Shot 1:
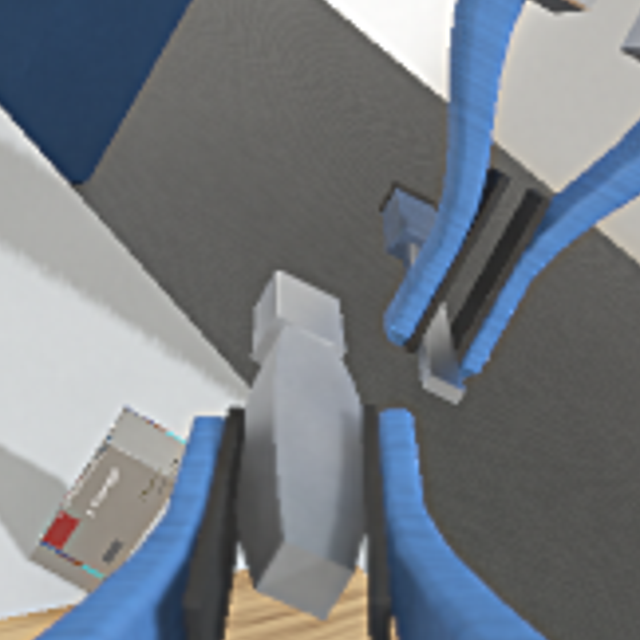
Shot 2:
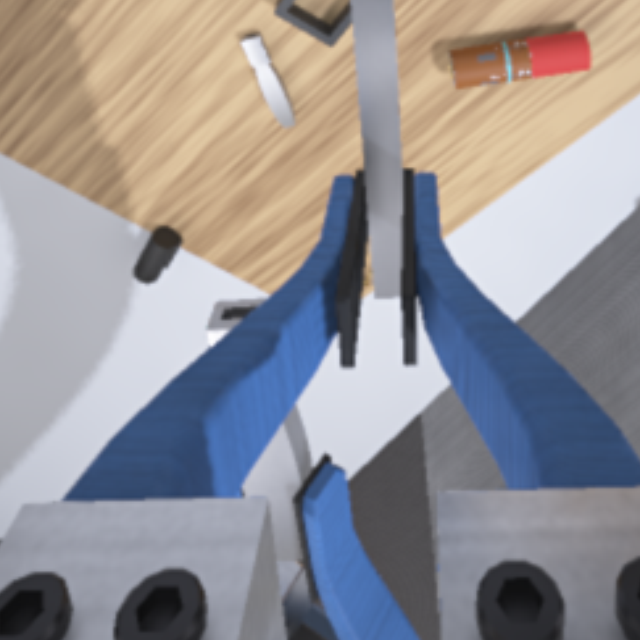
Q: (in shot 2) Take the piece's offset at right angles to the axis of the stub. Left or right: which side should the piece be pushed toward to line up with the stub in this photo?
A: right

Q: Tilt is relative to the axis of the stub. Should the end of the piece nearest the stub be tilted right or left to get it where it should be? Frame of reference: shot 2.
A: right

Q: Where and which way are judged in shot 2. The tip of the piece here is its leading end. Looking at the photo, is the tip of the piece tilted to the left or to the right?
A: To the left.

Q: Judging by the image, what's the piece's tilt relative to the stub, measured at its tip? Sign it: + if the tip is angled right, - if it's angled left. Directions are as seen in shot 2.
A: -2°

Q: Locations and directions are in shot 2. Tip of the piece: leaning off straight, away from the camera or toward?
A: Away

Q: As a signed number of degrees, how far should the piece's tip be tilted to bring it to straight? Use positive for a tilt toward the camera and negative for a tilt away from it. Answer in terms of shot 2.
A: +2°

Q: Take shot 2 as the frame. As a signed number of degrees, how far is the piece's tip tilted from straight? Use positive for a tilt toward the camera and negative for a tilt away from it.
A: -2°
